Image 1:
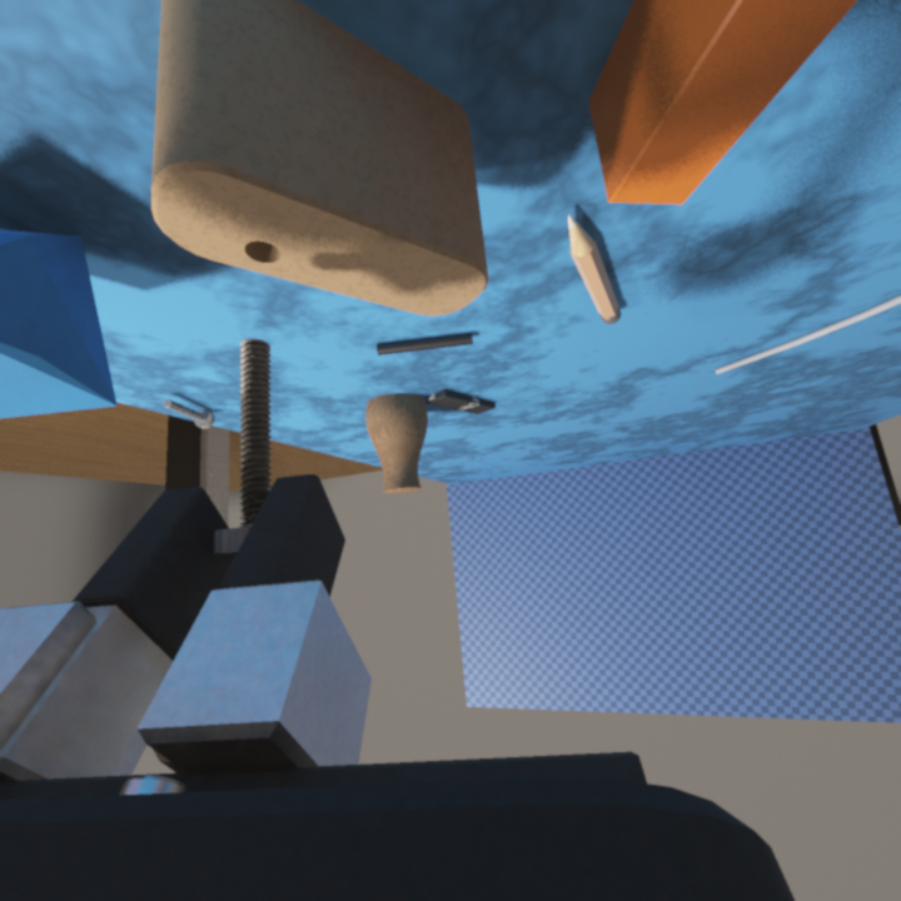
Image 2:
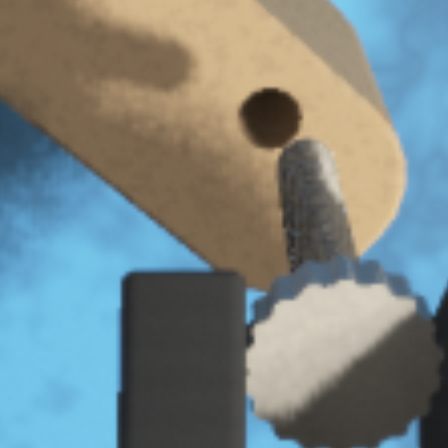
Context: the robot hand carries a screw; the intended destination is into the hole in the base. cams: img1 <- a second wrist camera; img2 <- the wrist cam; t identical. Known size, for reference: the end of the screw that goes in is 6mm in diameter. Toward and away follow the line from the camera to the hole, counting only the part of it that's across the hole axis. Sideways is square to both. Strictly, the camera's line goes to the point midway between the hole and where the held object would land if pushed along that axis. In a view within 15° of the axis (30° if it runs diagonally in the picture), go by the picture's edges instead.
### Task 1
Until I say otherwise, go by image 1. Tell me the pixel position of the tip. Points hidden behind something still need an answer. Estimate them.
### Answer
(255, 344)
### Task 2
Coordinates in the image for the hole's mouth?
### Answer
(262, 252)
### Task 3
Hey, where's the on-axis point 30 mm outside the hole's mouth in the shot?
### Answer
(263, 380)
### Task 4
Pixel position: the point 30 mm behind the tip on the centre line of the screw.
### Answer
(255, 482)
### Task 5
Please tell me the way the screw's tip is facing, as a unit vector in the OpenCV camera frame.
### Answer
[-0.09, -0.98, 0.20]
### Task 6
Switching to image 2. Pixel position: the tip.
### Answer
(305, 165)
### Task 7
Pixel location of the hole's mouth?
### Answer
(269, 118)
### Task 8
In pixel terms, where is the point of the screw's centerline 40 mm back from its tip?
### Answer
(338, 349)
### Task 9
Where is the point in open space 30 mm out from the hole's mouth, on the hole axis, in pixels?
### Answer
(281, 216)
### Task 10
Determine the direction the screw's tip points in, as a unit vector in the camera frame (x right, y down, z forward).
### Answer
[0.00, -0.49, 0.87]
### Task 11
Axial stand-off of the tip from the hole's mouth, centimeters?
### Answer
2.1 cm
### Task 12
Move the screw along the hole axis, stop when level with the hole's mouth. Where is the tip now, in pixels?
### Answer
(294, 104)
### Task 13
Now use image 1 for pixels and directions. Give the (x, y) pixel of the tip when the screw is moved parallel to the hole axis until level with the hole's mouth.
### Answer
(255, 259)
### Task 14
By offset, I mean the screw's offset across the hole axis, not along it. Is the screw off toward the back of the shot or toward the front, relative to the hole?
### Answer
Toward the back
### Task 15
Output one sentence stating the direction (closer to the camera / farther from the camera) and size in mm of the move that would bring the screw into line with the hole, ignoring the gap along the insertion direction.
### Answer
Move it 3 mm closer to the camera.
